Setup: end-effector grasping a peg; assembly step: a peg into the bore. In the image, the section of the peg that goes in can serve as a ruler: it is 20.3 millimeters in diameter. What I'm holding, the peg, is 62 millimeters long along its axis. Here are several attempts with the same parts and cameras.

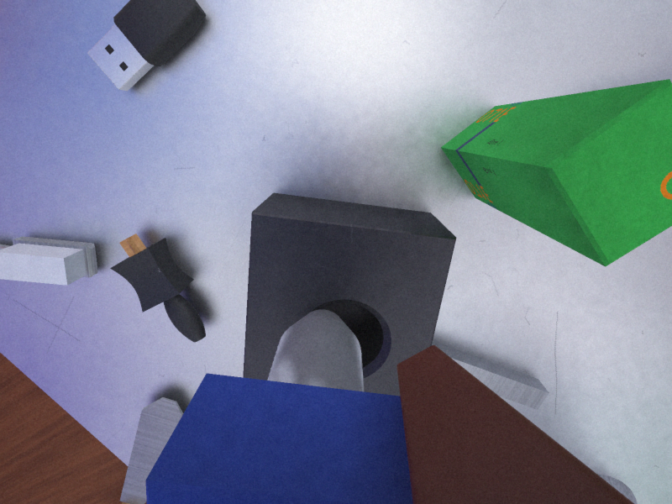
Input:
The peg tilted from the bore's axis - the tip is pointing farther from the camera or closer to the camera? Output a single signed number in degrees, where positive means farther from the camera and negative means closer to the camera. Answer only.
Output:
0.0

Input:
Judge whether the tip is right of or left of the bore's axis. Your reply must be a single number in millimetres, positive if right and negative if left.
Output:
-6

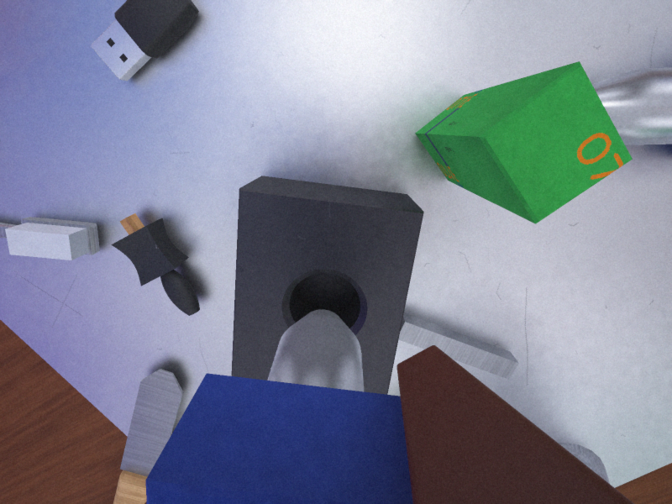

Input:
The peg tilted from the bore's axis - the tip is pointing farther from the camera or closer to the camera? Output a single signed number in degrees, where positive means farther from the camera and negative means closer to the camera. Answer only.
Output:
0.0

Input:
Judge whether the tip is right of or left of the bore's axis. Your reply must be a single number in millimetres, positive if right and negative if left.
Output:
0

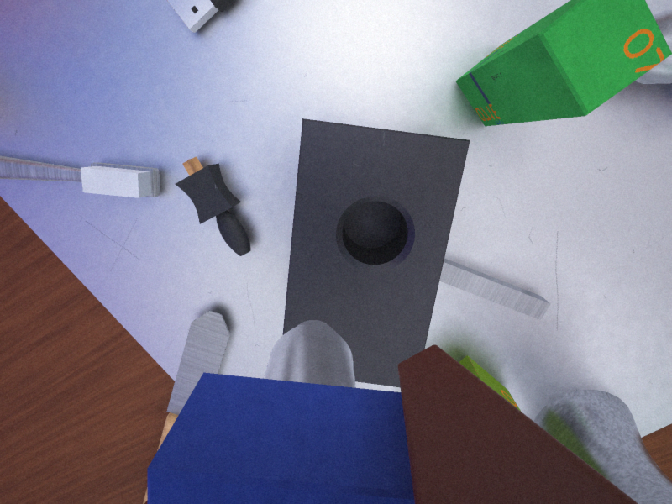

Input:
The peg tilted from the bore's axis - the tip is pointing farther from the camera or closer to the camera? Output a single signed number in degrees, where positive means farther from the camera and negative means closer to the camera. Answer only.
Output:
2.3

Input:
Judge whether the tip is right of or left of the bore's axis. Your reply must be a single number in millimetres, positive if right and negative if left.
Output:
-17

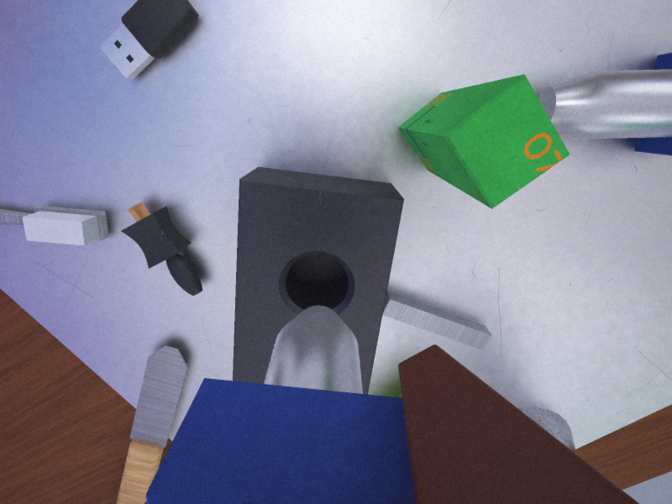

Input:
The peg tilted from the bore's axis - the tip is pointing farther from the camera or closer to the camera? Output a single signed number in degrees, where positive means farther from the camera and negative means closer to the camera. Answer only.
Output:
0.0

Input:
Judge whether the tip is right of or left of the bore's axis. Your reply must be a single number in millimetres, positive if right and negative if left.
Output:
2

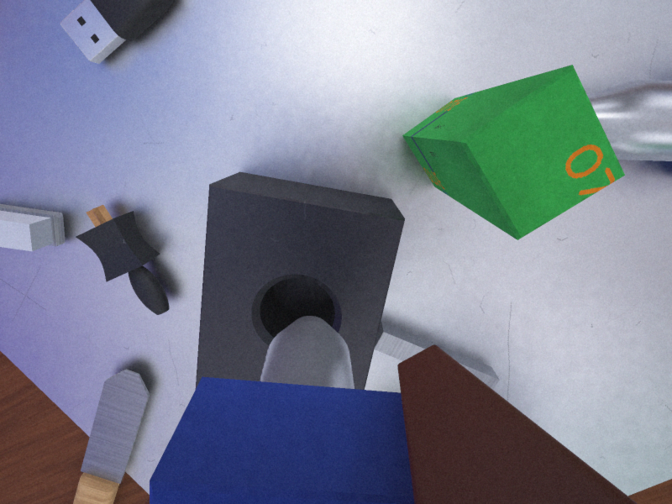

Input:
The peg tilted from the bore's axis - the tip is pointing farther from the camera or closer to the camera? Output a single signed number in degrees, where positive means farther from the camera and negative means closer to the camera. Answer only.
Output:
2.7

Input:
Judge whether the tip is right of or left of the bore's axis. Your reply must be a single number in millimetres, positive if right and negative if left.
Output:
5

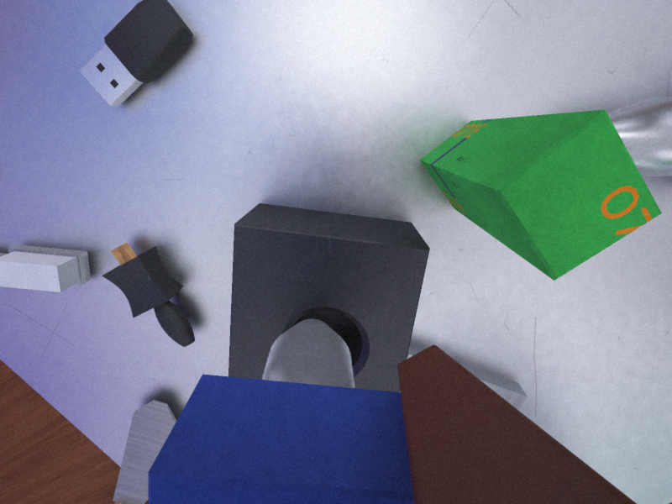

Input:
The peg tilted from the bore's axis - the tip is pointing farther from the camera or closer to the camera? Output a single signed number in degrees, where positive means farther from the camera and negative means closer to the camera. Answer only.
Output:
3.4

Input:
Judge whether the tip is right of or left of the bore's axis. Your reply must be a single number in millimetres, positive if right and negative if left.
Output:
-4

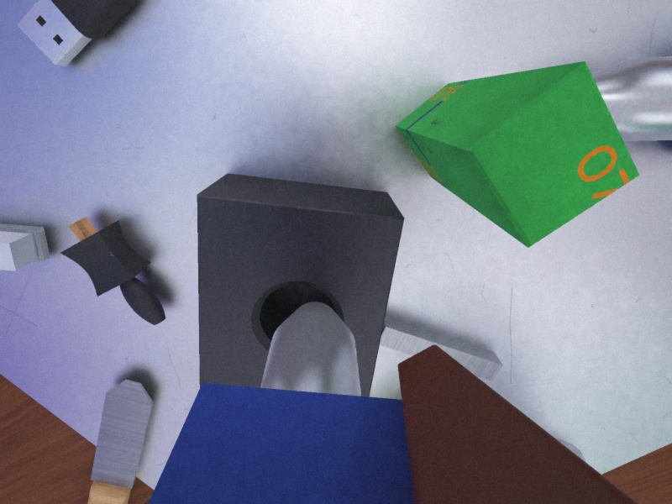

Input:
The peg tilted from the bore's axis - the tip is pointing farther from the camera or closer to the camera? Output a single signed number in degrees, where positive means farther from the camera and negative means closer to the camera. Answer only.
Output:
0.0

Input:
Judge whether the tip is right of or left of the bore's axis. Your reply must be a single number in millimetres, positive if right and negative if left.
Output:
5

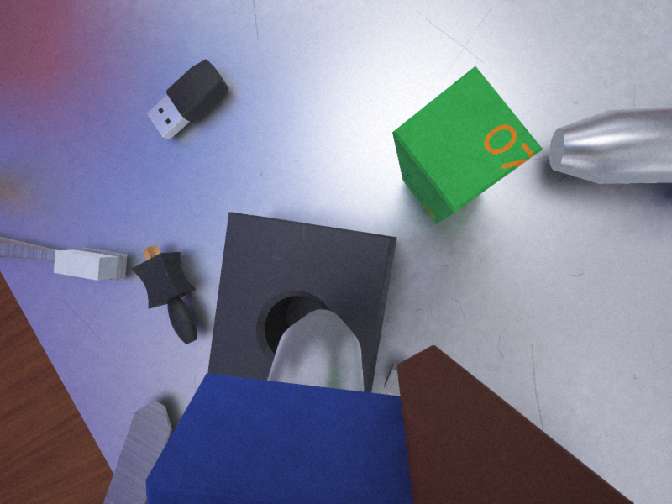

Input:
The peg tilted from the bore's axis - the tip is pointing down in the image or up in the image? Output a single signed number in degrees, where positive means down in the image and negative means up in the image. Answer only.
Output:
-15.9

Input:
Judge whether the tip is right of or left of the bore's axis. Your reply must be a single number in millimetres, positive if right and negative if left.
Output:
11
